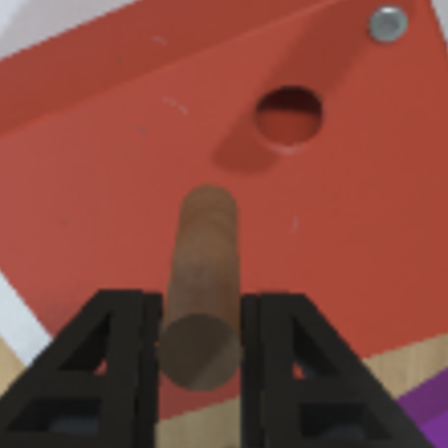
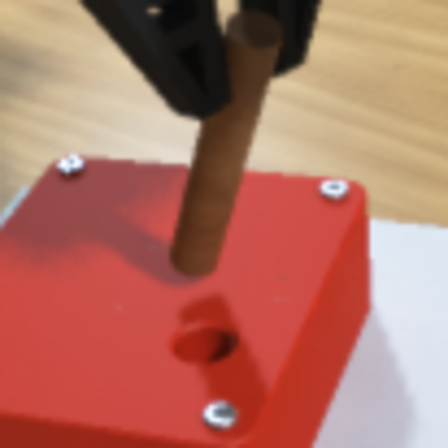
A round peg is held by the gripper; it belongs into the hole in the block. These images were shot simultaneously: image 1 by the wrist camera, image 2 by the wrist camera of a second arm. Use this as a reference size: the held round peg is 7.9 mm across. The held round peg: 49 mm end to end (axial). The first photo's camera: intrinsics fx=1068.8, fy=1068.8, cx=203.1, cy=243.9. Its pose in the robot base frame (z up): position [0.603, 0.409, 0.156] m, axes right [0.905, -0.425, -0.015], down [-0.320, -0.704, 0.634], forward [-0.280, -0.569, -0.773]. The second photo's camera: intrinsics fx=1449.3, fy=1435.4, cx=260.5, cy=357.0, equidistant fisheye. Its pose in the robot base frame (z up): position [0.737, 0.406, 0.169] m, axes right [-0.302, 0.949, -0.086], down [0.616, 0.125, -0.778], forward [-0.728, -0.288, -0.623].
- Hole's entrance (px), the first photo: (289, 120)
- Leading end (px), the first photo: (209, 212)
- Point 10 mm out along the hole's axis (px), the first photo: (293, 163)
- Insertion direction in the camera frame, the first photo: [0.01, -0.63, 0.77]
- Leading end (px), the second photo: (193, 258)
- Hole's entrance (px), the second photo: (203, 342)
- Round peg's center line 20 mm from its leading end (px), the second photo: (215, 173)
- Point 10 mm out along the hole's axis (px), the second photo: (196, 289)
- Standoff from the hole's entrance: 4.6 mm
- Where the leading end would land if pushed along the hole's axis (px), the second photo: (196, 282)
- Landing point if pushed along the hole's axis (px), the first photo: (209, 192)
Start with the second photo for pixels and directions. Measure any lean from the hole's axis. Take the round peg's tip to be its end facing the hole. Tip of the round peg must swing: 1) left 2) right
2
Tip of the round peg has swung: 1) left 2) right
1
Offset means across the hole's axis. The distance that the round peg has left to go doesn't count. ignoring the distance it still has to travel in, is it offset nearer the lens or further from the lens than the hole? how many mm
further from the lens, 16.0 mm
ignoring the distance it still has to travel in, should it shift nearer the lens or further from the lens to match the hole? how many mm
nearer the lens, 16.0 mm
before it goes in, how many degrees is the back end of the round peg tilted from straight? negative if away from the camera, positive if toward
+16.7°
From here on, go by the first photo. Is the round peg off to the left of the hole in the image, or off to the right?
It's off to the left.
